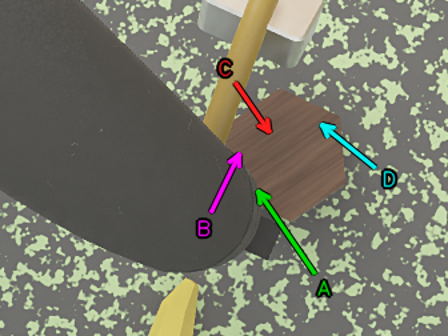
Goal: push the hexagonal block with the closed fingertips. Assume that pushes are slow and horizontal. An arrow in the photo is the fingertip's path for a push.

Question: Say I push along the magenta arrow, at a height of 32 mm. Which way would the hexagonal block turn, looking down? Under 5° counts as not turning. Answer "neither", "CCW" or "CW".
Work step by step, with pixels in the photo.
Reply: The push goes from [211, 211] to [239, 154].
In the photo, it goes mostly up.
The center of mass is at [286, 156].
The push's line passes left of the center of mass.
Pushing up, left of the center of mass, turns it clockwise.
Answer: CW
